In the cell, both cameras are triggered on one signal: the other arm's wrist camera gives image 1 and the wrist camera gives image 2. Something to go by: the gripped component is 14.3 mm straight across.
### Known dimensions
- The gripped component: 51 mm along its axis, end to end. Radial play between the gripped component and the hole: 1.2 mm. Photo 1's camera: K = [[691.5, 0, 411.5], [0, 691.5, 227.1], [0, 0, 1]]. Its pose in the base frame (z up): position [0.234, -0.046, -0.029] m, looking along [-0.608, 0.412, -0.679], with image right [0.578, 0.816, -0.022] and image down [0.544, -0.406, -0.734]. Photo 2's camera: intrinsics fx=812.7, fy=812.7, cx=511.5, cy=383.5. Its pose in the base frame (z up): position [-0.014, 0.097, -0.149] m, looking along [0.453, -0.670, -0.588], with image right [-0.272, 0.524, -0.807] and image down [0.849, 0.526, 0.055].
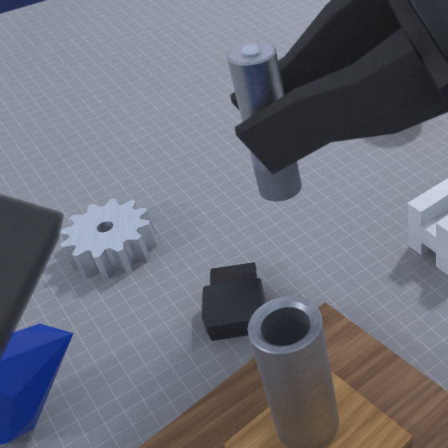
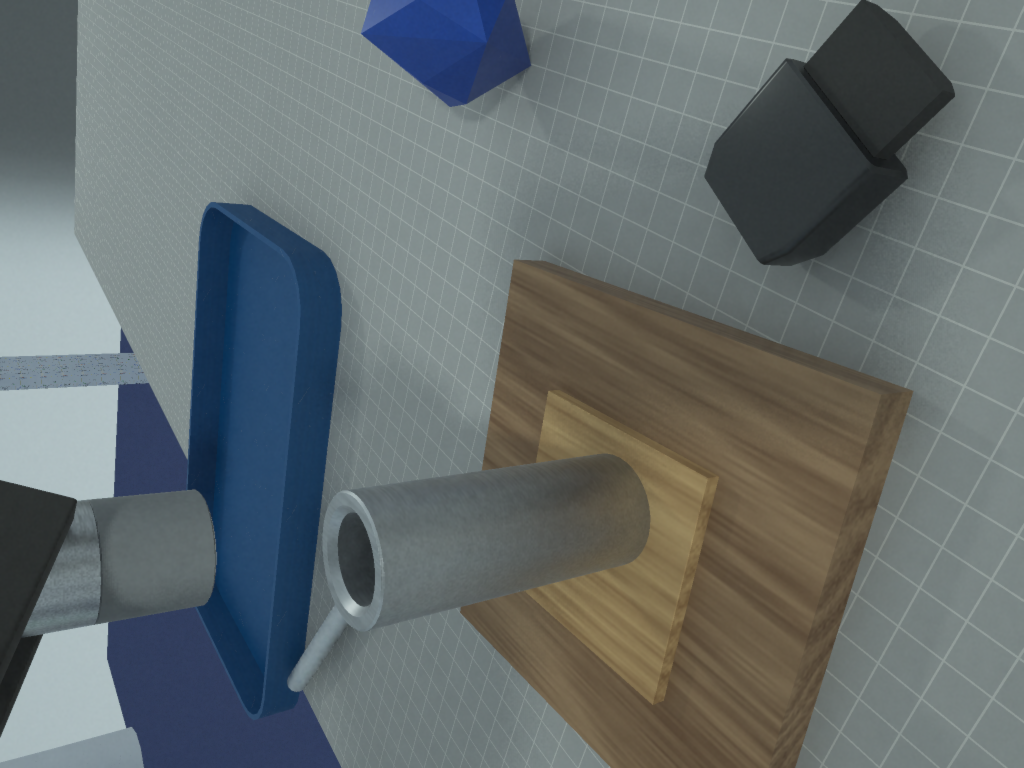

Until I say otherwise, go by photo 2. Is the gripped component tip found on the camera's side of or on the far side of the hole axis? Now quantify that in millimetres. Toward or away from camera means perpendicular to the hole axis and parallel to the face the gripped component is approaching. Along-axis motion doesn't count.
30.5 mm to the camera's side
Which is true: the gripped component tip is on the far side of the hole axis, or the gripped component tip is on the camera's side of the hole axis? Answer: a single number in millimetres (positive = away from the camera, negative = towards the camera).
-30.5
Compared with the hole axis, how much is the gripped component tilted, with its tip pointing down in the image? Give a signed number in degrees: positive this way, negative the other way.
2
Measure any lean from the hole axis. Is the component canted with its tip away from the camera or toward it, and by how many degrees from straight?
Tip away from the camera, 2°
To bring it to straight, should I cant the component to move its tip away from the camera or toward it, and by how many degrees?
Tip toward the camera, 2°
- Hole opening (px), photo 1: (284, 323)
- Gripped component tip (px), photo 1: (280, 189)
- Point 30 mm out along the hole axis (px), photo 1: (270, 260)
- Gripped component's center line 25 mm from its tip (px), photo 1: (267, 125)
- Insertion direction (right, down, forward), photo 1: [0.02, 0.73, 0.68]
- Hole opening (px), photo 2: (349, 560)
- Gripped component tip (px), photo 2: (200, 546)
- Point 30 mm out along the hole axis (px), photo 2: (171, 596)
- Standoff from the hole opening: 32.6 mm
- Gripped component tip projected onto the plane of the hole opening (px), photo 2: (427, 508)
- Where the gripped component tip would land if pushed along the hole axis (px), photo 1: (294, 257)
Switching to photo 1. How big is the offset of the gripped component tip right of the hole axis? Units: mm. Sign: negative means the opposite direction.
7.8
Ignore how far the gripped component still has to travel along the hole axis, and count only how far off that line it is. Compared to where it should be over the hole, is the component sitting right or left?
right
